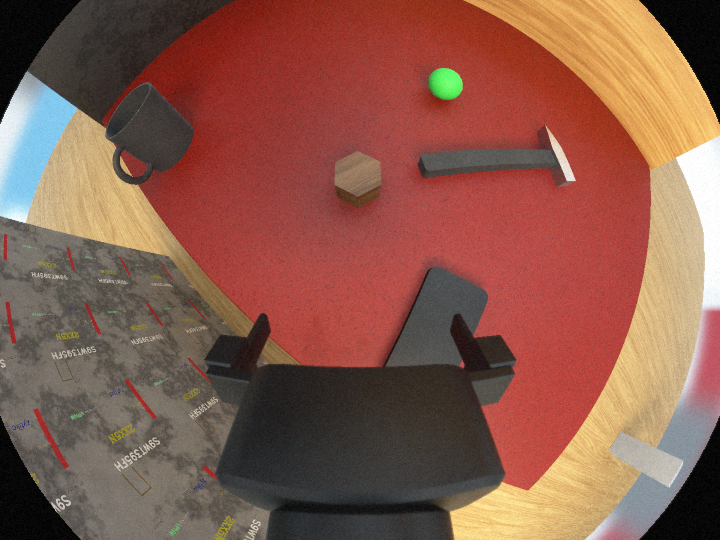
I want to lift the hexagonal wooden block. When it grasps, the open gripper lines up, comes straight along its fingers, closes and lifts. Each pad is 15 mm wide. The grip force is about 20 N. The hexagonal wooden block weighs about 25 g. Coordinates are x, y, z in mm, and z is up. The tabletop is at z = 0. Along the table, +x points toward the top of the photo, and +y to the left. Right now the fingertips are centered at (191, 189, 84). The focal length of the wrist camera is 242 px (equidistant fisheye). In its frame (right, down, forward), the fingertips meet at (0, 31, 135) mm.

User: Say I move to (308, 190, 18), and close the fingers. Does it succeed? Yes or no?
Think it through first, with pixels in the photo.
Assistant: Open fingertips: (301, 184) and (417, 184)
Their height above the table: 18 mm
Way in: clear.
The fingers overlap it by 17 mm from their tips.
Width at the pads: 39 mm
Once gripped, the pads press on it head-on.
Weight: about 25 g
Center of mass: (358, 180)
The pads can hold that.
Answer: Yes
